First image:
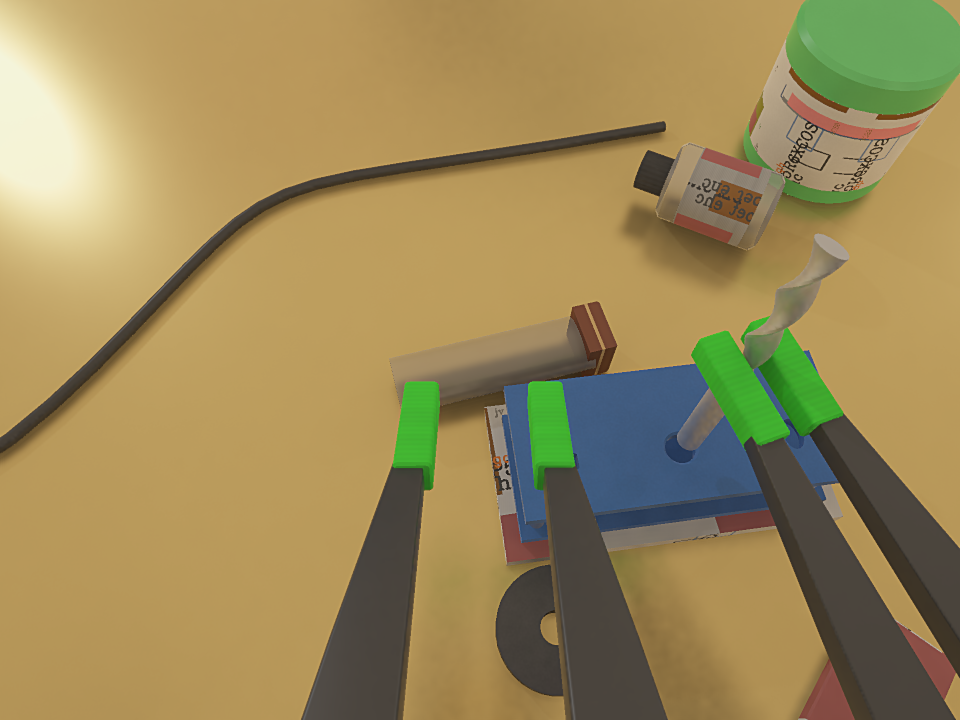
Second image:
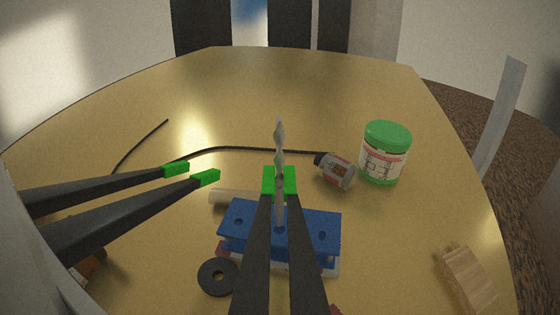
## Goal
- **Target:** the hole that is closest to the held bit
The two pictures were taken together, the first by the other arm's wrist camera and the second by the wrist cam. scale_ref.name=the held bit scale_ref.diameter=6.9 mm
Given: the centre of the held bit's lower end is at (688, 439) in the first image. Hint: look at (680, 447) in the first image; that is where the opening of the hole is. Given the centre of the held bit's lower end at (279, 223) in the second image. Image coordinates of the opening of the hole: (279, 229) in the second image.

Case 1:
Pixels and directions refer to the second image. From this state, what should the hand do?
It's lined up and straight, so push it straight in.
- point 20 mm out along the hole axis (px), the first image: (700, 421)
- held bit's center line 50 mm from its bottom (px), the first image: (750, 356)
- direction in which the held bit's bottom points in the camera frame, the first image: [-0.01, 0.47, 0.88]
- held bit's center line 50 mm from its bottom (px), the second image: (278, 174)
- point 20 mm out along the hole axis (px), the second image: (279, 213)
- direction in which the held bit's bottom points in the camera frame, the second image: [0.00, 0.81, 0.58]
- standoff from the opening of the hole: 8 mm
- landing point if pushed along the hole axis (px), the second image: (279, 229)
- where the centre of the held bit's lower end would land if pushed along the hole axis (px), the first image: (681, 449)
